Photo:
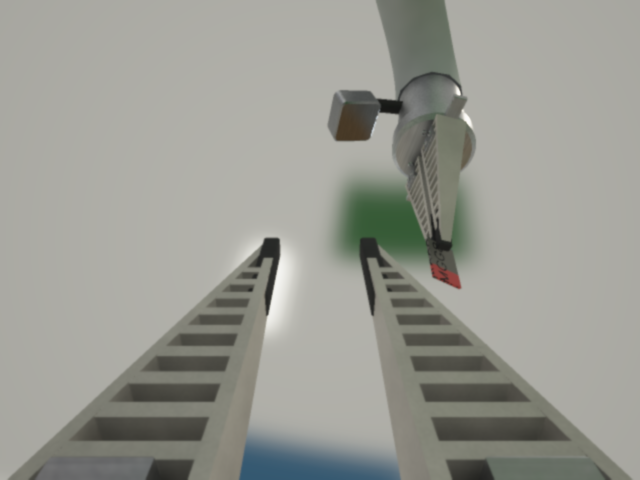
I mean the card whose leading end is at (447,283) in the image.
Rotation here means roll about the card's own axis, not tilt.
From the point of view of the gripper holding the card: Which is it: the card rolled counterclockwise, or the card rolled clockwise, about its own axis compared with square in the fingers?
Counterclockwise
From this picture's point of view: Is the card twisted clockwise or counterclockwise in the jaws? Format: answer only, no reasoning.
Clockwise
